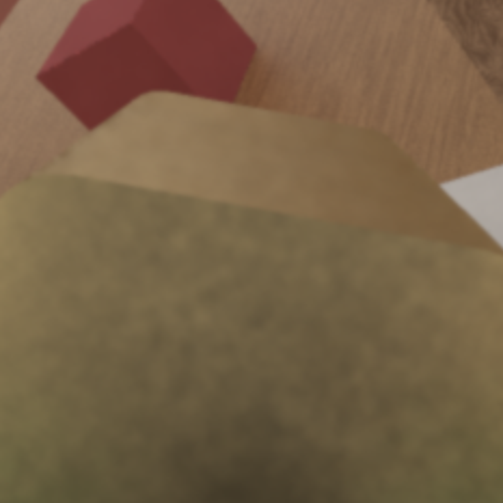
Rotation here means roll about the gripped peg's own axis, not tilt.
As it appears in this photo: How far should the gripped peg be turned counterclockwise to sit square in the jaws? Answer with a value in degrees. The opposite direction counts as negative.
+10
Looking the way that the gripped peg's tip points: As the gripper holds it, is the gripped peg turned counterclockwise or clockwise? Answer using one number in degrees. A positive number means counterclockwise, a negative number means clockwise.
-10
